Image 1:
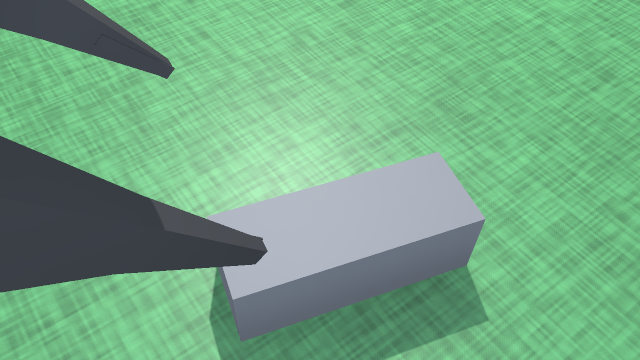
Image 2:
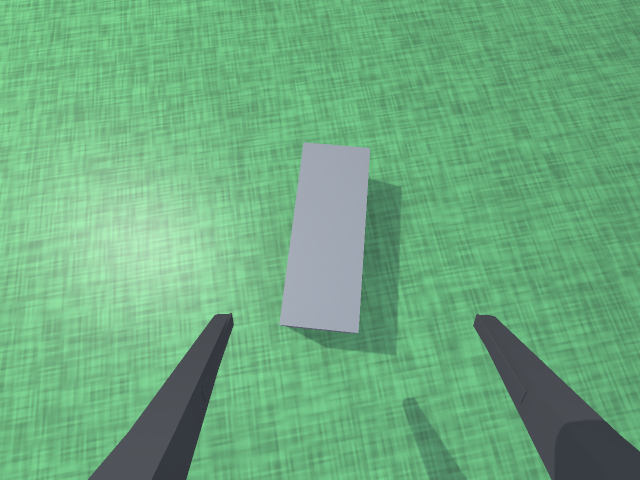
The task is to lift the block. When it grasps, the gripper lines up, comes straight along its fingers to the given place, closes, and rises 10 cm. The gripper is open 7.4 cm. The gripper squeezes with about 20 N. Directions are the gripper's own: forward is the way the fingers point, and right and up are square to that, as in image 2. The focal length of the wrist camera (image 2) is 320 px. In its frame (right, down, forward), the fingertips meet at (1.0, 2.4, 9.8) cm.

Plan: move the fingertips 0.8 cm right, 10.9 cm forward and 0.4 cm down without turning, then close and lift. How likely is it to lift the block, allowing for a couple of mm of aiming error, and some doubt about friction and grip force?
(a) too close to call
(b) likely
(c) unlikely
b

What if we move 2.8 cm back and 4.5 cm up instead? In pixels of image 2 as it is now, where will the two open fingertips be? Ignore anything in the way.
(156, 228) and (609, 229)

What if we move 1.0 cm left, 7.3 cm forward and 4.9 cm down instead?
(257, 296) and (385, 296)

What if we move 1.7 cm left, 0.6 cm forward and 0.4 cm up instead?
(182, 295) and (417, 296)

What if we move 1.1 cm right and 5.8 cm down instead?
(279, 431) and (467, 432)

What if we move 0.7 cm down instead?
(236, 336) and (469, 337)

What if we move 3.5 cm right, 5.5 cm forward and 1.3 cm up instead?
(340, 210) and (509, 210)
